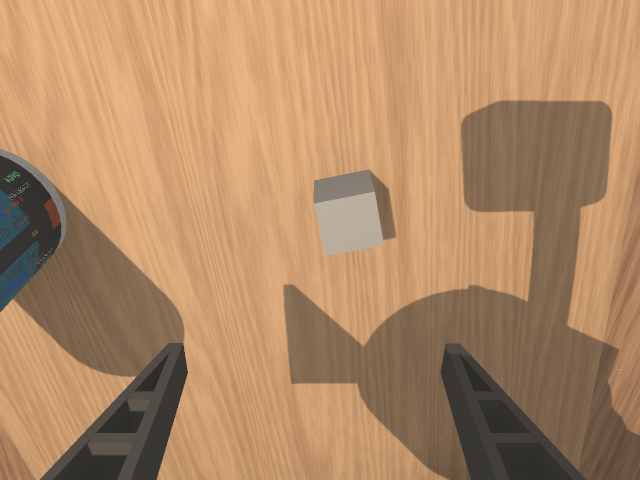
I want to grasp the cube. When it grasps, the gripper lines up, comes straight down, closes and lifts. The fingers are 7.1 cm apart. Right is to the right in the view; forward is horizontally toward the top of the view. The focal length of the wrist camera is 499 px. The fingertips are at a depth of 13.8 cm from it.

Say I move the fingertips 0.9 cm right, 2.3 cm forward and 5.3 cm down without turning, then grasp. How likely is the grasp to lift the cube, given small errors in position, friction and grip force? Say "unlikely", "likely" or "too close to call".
too close to call

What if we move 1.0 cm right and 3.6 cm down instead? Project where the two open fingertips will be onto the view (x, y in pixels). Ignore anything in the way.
(240, 285) and (449, 285)

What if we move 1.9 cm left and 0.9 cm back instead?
(122, 382) and (372, 382)

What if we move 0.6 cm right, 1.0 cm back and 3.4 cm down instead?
(230, 312) and (436, 312)

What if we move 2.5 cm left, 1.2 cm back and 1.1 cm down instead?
(116, 363) and (348, 363)

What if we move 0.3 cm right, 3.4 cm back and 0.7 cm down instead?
(212, 424) and (433, 424)

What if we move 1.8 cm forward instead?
(176, 303) and (451, 304)

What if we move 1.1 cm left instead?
(144, 358) and (401, 358)

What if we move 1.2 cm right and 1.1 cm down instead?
(234, 332) and (475, 332)
